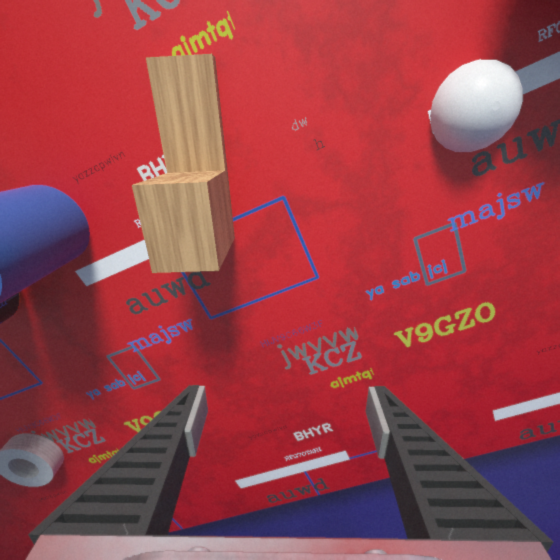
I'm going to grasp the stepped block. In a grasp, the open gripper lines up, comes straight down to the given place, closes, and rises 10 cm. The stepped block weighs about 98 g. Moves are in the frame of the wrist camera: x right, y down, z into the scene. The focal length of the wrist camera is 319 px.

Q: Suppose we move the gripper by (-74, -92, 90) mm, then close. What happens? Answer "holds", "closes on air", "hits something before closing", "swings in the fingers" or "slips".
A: hits something before closing
